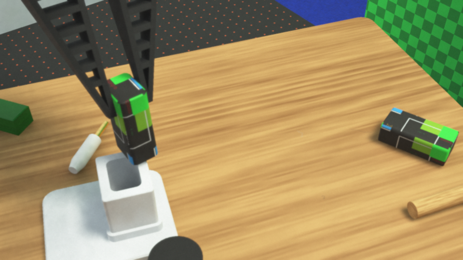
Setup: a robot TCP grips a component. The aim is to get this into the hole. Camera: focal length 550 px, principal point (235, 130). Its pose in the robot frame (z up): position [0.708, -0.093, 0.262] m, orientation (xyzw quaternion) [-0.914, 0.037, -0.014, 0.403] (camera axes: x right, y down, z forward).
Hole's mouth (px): (123, 173)
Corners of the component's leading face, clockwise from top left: (116, 144), (139, 133), (158, 154), (134, 166)
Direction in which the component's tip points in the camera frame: [0.04, 0.74, 0.67]
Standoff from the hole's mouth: 2 mm
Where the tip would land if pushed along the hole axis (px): (137, 151)
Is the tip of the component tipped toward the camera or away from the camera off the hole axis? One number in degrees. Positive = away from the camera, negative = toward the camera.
-1
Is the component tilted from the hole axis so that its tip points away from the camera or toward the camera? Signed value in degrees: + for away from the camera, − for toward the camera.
-1
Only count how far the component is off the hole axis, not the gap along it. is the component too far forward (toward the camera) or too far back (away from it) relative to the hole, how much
too far back, 15 mm
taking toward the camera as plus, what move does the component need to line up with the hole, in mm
+15 mm
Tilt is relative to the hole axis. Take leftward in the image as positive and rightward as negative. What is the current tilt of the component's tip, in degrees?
-2°
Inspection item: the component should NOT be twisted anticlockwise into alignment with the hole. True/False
True
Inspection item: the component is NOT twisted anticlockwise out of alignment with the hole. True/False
False
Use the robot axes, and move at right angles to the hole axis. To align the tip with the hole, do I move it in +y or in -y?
-y
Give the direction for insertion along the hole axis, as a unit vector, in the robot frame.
[0.00, 0.00, -1.00]
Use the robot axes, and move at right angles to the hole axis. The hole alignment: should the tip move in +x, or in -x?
-x
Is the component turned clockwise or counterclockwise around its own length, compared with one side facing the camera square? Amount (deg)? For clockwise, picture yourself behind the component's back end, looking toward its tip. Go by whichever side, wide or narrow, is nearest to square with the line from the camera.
20° counterclockwise
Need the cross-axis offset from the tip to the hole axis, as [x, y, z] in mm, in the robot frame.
[-7.0, -16.5, 0.0]
